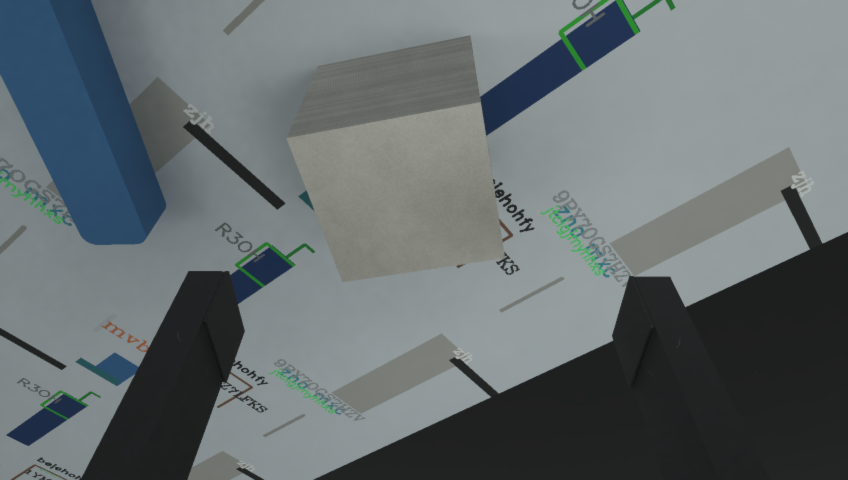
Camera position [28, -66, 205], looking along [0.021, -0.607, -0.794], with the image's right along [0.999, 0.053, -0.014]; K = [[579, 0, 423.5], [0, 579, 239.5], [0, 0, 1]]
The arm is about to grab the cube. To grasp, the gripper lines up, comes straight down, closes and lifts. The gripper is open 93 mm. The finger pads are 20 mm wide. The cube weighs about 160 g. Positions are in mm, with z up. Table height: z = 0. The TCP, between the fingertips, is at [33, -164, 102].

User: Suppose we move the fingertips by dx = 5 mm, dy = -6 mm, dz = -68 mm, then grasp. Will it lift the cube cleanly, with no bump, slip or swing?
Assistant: Yes.

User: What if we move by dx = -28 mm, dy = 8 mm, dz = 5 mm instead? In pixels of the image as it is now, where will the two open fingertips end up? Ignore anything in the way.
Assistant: [101, 286] and [511, 291]

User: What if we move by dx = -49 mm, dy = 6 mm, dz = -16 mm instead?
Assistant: [60, 231] and [421, 235]
